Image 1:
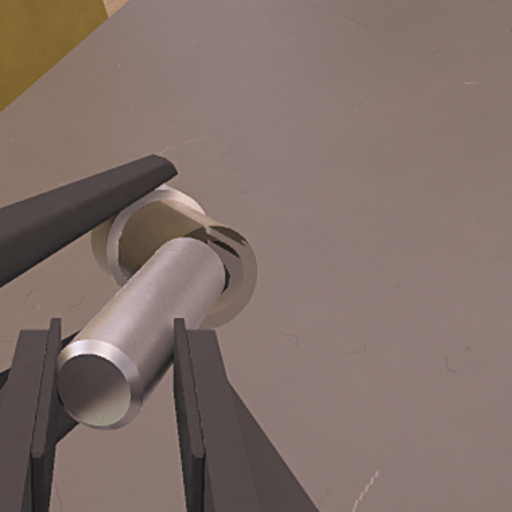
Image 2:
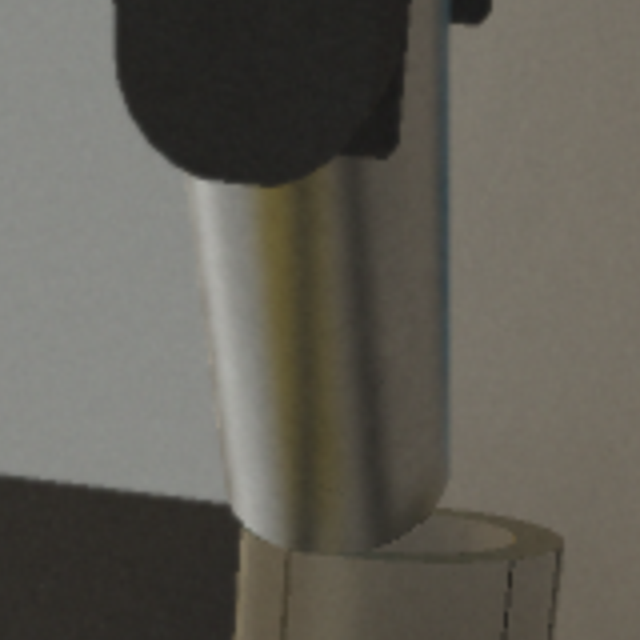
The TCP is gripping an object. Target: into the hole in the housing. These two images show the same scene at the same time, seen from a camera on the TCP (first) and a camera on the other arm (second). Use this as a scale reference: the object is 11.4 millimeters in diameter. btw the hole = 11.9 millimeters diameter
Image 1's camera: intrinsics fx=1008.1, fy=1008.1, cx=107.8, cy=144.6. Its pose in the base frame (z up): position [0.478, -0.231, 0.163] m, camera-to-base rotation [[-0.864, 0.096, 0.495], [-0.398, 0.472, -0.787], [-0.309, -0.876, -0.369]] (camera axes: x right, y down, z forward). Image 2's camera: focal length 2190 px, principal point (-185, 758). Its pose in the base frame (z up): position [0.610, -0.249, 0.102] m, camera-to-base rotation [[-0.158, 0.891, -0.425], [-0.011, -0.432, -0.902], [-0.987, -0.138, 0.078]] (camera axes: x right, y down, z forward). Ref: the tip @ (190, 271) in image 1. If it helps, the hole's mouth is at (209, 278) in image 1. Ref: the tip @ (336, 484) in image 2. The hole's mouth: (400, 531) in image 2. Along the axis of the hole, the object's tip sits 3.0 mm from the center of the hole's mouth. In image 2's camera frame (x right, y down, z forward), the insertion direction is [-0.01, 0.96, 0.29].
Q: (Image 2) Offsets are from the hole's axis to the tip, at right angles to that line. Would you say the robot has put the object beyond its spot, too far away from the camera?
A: No

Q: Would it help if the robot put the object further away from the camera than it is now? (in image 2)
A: Yes

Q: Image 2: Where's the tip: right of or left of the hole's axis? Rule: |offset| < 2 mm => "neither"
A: left

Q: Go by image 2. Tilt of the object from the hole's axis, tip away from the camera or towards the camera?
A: away

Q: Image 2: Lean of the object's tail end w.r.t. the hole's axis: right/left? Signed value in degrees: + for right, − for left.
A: -5

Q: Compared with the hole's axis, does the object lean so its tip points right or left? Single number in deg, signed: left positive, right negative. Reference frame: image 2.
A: -5

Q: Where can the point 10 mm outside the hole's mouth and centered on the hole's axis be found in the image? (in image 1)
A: (238, 297)

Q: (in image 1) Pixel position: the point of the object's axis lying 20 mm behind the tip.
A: (148, 322)

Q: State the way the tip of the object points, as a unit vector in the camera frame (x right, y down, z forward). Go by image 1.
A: [0.35, -0.23, 0.91]

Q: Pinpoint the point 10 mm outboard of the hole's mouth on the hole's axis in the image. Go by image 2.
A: (416, 343)

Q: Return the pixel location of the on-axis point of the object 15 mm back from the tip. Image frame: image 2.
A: (323, 273)

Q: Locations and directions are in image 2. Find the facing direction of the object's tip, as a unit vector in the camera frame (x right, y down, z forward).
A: [0.23, 0.56, 0.80]

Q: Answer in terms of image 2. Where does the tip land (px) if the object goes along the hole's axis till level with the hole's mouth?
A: (332, 541)

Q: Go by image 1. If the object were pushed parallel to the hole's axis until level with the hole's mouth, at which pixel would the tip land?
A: (182, 265)
